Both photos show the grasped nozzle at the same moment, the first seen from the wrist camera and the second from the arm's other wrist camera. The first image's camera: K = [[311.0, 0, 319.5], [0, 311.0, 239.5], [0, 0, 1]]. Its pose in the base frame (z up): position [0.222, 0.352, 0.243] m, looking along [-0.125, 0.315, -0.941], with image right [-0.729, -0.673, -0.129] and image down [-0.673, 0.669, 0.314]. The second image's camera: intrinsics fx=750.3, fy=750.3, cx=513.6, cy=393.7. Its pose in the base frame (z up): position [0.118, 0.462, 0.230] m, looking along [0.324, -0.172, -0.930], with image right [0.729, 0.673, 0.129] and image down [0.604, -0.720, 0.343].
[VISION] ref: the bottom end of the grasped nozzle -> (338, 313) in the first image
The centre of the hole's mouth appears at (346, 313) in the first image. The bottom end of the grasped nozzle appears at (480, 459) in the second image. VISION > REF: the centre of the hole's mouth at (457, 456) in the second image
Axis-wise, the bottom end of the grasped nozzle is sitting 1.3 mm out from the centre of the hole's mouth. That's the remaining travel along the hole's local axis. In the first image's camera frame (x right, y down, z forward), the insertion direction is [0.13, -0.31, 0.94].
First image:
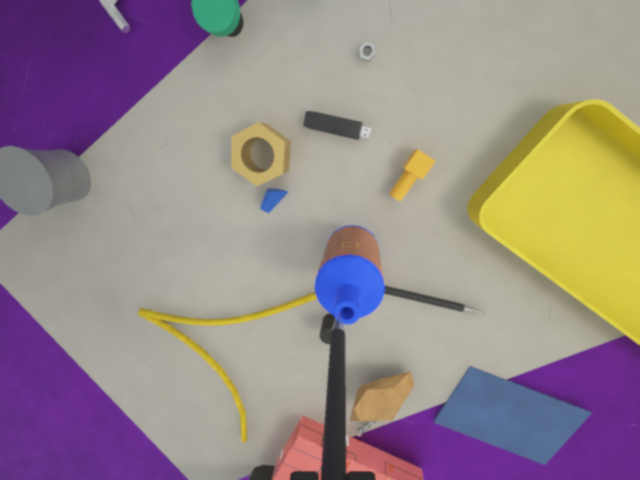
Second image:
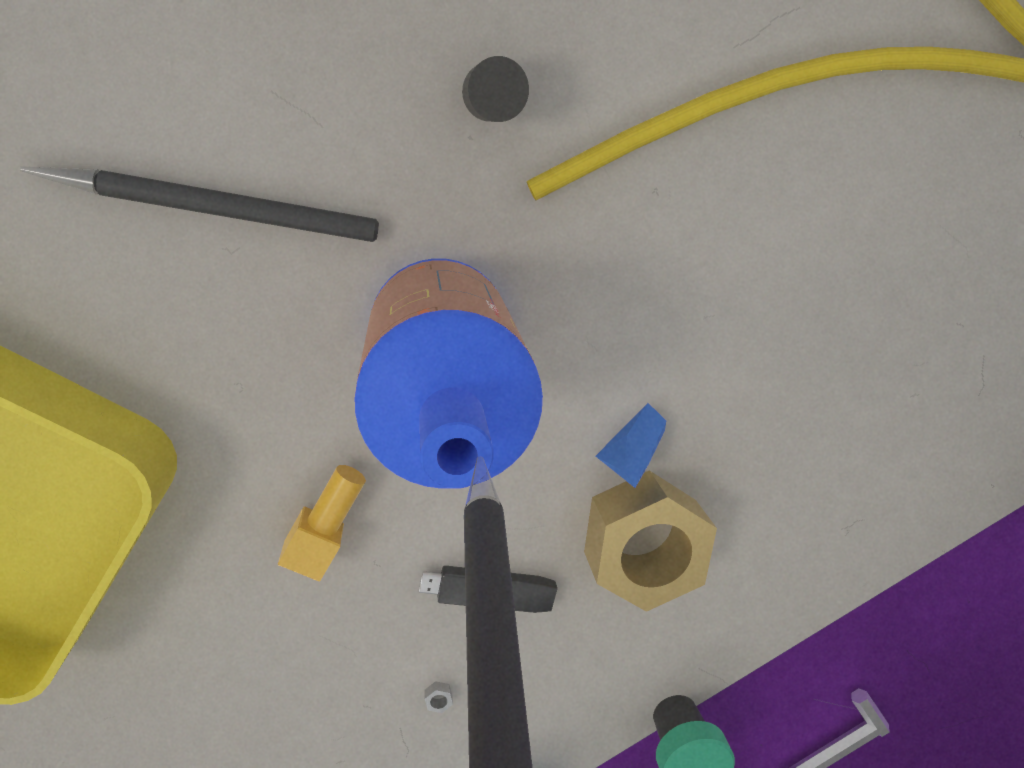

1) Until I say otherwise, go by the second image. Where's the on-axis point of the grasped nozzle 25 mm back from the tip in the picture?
(485, 532)

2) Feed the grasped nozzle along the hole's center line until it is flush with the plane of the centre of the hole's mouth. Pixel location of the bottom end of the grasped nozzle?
(479, 456)

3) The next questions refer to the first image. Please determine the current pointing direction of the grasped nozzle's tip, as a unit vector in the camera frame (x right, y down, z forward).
[0.07, -0.27, 0.96]

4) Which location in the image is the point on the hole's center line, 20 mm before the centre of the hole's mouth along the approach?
(344, 336)

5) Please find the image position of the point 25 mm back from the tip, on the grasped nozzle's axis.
(337, 341)

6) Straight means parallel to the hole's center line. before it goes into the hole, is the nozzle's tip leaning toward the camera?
no

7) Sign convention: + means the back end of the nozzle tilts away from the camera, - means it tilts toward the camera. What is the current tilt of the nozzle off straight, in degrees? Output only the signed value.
-3

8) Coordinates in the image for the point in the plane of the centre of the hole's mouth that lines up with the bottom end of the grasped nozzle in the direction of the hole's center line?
(338, 312)

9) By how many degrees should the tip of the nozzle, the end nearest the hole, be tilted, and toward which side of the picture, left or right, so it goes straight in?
3° to the right

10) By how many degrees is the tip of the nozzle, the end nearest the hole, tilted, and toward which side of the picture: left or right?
3° to the left

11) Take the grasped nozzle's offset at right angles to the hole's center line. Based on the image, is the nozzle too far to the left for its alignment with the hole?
Yes

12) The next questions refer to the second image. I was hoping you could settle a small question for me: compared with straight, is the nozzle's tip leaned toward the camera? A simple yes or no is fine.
Yes

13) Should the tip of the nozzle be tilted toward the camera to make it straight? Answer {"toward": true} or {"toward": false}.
{"toward": false}
